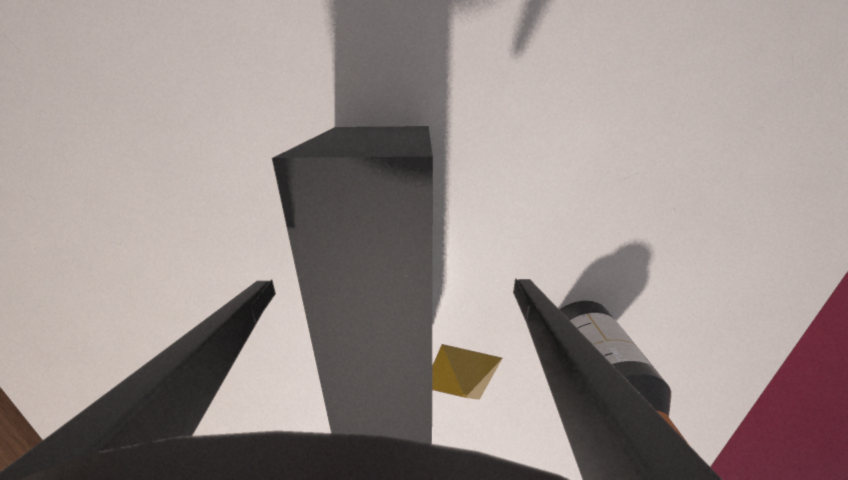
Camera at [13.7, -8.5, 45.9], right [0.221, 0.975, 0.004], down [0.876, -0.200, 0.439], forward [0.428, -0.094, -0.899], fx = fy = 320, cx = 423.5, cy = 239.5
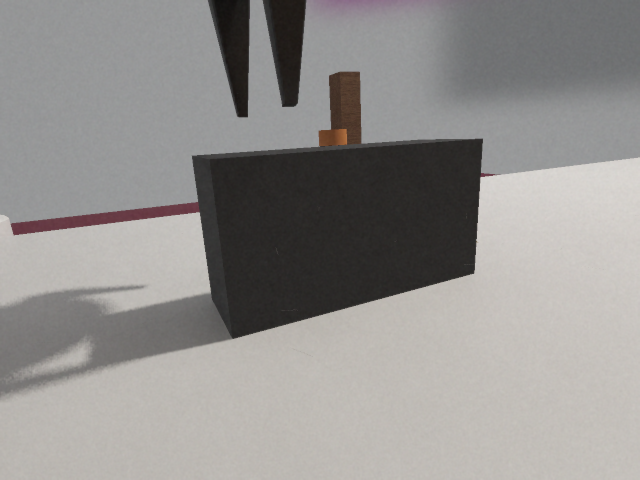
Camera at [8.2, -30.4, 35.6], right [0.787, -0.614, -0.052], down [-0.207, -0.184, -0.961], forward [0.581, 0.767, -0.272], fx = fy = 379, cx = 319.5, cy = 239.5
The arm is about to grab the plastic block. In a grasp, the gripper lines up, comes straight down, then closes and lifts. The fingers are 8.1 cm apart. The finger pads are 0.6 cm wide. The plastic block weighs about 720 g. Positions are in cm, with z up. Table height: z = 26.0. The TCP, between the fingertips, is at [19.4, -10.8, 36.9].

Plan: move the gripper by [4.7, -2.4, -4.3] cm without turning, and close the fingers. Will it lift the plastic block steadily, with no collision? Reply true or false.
true
